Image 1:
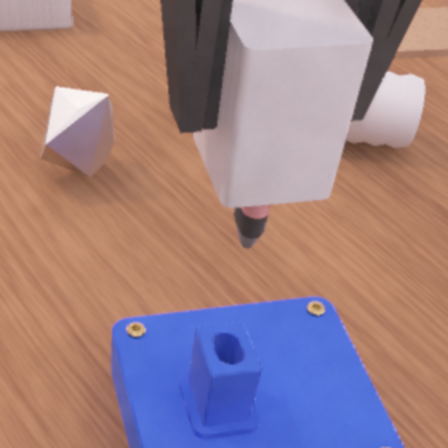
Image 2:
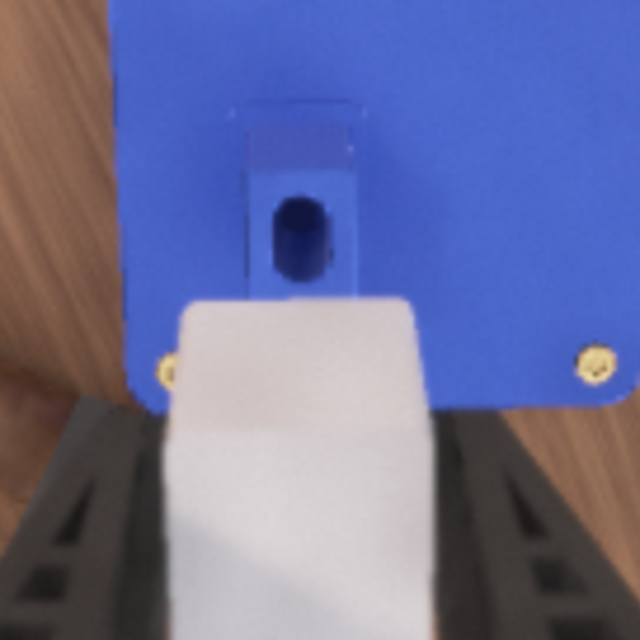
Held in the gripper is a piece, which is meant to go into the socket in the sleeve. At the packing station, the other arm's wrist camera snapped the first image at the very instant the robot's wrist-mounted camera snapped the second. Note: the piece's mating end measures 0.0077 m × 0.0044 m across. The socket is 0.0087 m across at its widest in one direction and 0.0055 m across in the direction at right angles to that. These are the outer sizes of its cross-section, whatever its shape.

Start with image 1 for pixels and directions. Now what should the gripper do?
It's lined up and straight, so push it straight in.
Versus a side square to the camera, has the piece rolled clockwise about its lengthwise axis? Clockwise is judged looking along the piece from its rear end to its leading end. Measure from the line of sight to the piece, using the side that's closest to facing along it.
No
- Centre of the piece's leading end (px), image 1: (245, 242)
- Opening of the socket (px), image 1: (228, 347)
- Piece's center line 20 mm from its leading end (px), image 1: (264, 137)
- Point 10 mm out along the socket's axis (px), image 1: (235, 310)
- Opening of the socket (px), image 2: (300, 240)
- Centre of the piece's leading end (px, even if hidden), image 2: (297, 344)
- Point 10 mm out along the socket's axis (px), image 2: (301, 276)
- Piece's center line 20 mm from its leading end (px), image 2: (299, 446)
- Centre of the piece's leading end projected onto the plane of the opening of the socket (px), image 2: (295, 240)
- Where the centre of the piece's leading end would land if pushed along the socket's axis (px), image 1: (226, 347)
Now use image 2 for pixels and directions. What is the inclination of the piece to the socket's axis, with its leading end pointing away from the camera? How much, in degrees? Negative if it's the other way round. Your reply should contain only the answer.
-0.2
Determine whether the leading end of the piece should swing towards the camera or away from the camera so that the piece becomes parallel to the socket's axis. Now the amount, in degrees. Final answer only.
0.2 degrees away
